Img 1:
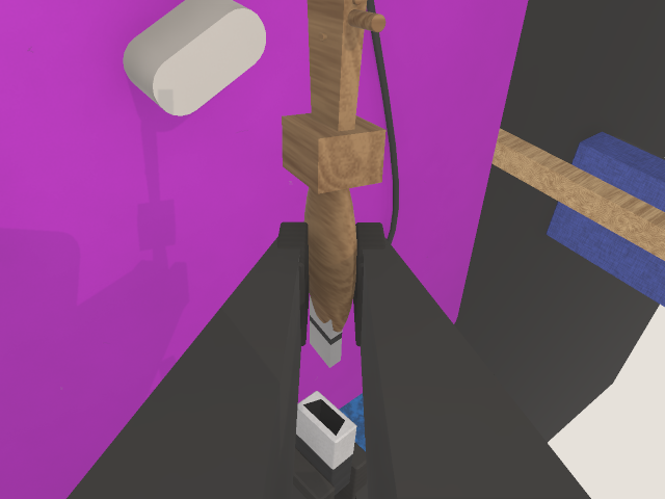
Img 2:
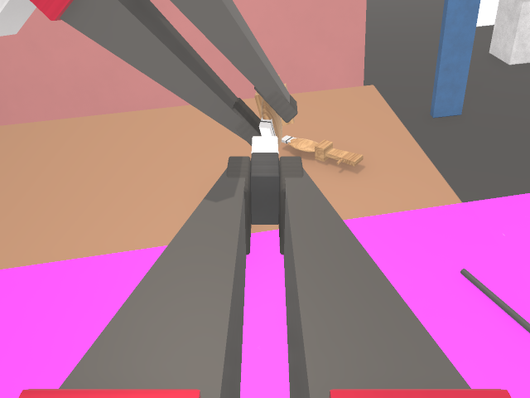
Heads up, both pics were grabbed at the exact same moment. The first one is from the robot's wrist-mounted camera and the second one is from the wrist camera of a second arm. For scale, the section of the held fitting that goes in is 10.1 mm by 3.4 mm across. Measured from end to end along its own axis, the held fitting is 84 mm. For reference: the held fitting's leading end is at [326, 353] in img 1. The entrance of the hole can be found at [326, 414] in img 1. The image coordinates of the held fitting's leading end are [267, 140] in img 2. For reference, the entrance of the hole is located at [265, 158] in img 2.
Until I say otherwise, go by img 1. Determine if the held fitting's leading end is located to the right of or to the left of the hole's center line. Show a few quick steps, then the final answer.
Leading end at [326, 353], hole at [326, 414]
Gap along the axis ≈ 18.5 mm
Pushed straight in, it lands at [322, 406]
Its miss has a component of 4.5 px to the left
Scale that way ≈ 4.12 px/mm
Offset = 4.5 / 4.12 = 1.1 mm
Answer: left
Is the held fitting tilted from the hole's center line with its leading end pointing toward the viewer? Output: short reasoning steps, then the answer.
If it were straight, the held fitting would be seen about 44° from end-on
It's seen about 51° from end-on
Its rear end leans 51 - 44 = 7° away from the viewer, so its leading end points toward the viewer
Answer: yes
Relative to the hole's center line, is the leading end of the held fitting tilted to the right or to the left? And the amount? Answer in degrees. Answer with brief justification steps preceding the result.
Leading end at [326, 353]
50 mm back along its center line: [331, 137]
If it were straight, that would be at [340, 151]
The difference has a component of 10.2 px to the left
At about 5.61 px/mm, that's 10.2 / 5.61 = 1.8 mm
Its rear end leans asin(1.8 / 50) = 2° that way, so its leading end points to the right
Answer: 2° right
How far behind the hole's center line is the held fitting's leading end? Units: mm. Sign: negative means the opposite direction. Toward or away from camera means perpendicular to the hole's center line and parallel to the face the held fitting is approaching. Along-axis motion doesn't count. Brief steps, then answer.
Img 1: leading end at [326, 353], hole at [326, 414]
Img 2: leading end at [267, 140], hole at [265, 158]
Let g be the gap along the axis, d the offset away from img 1's camera, and s the offset to the right in img 1
s ≈ -1.1 mm
In img 1 it looks 13.2 mm out along the axis: 0.61 g + 0.79 d = 13.2
In img 2 it looks 6.1 mm out along the axis: 0.44 g - 0.62 d + 0.65 s = 6.1
Solving: g = 18.7 mm, d = 2.3 mm
Answer: 2.3
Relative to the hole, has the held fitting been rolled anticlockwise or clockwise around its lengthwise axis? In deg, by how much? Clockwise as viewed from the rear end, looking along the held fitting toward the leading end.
16° clockwise
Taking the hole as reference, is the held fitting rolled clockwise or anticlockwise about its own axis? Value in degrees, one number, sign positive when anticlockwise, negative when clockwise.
-16
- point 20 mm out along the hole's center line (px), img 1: [330, 357]
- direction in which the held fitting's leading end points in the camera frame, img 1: [-0.03, 0.88, 0.47]
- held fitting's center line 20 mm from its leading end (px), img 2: [271, 124]
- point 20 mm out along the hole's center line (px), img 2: [265, 131]
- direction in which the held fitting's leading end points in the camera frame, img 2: [-0.07, 0.42, -0.91]
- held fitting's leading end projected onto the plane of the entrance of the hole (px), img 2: [268, 165]
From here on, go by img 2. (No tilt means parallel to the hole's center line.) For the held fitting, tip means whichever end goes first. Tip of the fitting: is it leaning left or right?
Left.
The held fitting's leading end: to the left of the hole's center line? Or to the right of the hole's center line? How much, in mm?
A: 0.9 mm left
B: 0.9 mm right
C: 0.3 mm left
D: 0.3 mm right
B
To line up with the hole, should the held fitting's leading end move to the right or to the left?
left
